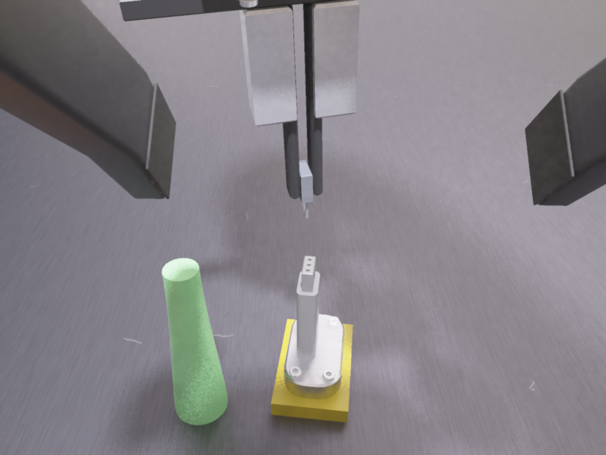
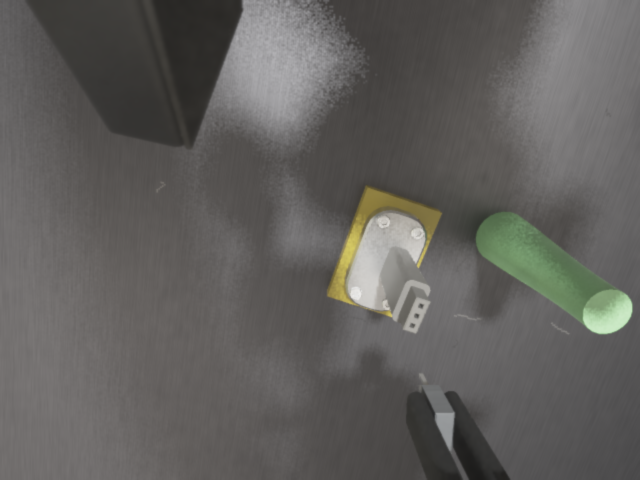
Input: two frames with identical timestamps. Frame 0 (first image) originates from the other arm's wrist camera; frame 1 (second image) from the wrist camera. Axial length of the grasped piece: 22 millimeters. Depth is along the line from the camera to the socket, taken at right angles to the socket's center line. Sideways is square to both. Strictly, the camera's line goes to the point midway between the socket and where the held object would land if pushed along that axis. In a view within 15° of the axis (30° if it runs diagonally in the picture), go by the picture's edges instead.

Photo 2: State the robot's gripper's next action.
Swing the grasped piece's back end 4.3° to the left and 2.6° away from the viewer, pivoting on its tip. Turn it 18.7° clockwise, as seen from its back end. Move the grasped piece 6 mm to the right and 12 mm toward the viewer. Then guide it straight in.
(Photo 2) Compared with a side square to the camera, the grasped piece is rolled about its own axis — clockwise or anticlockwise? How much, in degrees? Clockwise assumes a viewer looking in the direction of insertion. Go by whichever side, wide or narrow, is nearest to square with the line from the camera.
Clockwise, 25.8°
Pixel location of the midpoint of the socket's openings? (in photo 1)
[308, 264]
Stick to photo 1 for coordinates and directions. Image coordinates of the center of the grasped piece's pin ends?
[305, 212]
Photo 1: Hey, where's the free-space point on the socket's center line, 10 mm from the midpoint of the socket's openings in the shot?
[309, 244]
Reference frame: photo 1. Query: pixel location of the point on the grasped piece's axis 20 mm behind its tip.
[303, 171]
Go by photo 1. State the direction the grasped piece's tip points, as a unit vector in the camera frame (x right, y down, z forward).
[0.03, 0.78, 0.63]
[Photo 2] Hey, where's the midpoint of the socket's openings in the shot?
[416, 316]
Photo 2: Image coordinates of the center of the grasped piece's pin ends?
[420, 386]
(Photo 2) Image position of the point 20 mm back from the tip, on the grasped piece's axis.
[441, 431]
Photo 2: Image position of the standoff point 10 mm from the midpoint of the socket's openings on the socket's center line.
[423, 331]
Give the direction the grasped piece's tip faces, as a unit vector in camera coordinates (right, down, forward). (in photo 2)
[-0.03, -0.21, 0.98]
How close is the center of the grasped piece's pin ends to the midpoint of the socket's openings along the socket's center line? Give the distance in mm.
16 mm
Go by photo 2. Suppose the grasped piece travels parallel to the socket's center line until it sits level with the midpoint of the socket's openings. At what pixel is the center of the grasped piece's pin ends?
[409, 355]
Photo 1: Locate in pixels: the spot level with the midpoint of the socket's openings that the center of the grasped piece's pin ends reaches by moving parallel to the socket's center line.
[304, 244]
